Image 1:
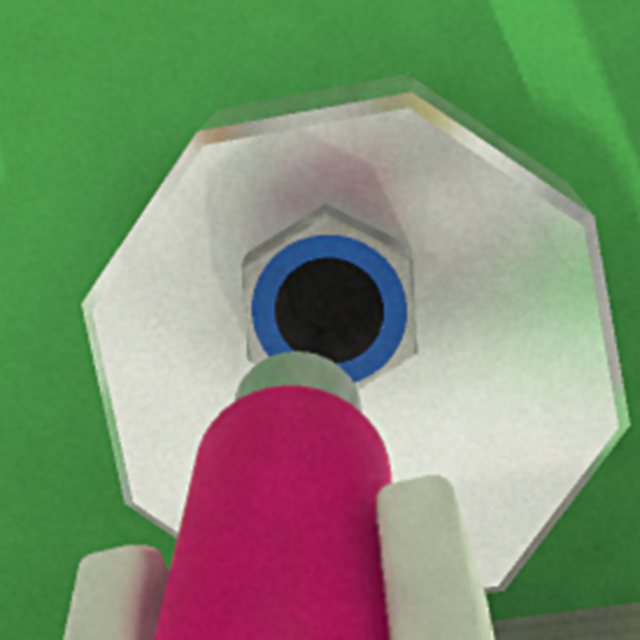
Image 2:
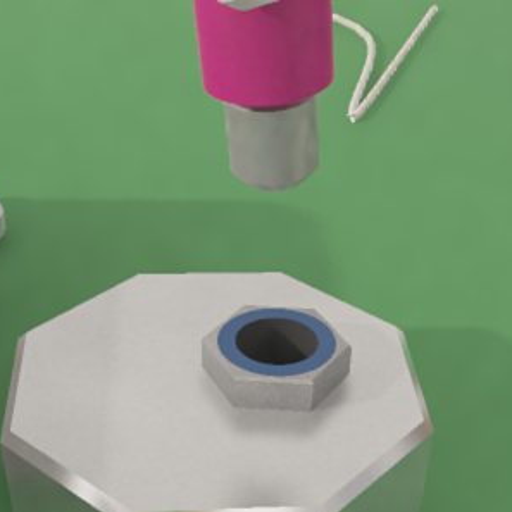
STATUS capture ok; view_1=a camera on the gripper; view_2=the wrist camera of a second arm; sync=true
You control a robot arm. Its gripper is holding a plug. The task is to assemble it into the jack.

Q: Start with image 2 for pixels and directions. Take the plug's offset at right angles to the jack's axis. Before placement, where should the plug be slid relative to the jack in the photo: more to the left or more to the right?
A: It should be slid more to the right.
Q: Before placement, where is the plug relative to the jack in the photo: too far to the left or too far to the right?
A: It's too far to the left.
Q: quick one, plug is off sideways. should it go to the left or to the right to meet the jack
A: to the right
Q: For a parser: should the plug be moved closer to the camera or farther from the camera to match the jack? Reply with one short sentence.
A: It should be moved closer to the camera.
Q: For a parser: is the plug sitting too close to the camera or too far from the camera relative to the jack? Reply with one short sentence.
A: It is too far from the camera.
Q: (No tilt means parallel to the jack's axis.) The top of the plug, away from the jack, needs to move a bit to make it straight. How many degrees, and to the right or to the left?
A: 6.0° to the right
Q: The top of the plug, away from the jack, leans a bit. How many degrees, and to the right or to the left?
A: 6.0° to the left
